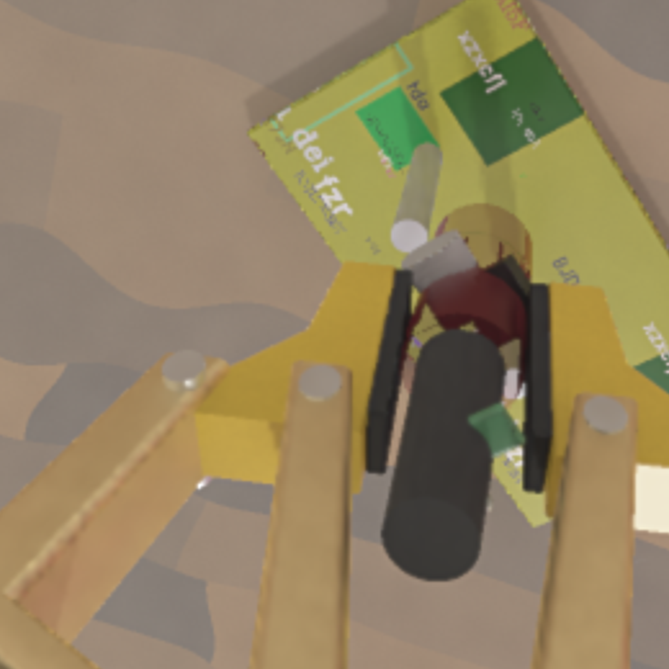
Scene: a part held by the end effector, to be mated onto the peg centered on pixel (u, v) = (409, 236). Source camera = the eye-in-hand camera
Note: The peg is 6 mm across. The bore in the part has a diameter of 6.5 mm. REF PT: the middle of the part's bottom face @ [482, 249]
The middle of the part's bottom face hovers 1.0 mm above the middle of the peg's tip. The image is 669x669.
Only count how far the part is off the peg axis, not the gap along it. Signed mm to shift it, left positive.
11.9 mm
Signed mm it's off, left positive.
-11.9 mm
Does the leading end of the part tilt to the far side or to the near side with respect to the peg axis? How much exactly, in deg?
3.5° to the far side
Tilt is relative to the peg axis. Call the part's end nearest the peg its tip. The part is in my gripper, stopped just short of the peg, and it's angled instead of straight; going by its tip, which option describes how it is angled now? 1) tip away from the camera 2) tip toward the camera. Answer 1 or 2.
1
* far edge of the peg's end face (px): [406, 252]
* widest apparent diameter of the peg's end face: 37 px
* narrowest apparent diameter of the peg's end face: 32 px
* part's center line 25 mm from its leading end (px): [467, 333]
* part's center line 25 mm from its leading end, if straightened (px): [476, 345]
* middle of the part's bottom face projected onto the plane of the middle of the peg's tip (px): [482, 246]
